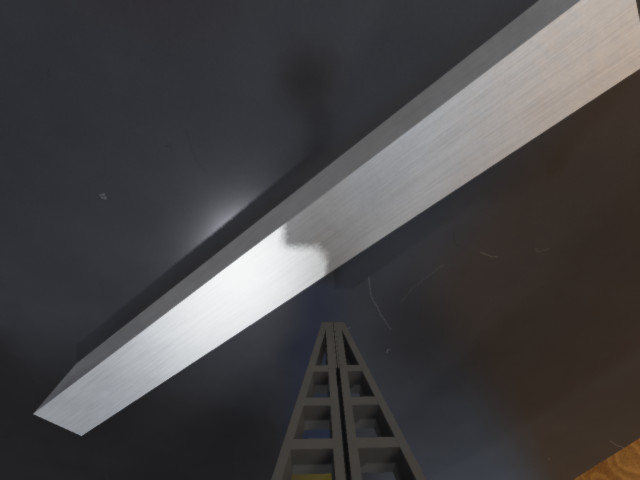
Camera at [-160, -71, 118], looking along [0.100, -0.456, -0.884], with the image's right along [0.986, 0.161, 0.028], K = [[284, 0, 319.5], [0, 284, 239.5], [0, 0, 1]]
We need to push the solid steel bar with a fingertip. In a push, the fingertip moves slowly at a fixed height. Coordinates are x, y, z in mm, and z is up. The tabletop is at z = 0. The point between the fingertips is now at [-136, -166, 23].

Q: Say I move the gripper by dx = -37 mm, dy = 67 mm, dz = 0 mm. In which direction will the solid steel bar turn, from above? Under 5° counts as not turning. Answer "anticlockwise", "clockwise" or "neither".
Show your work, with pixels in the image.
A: The push goes from [332, 331] to [259, 175].
In the image, it goes mostly up.
The center of mass is at [257, 268]. Projected to the push's height, it's at [254, 280].
The push's line passes right of the center of mass.
Pushing up, right of the center of mass, turns it counterclockwise.
Answer: anticlockwise
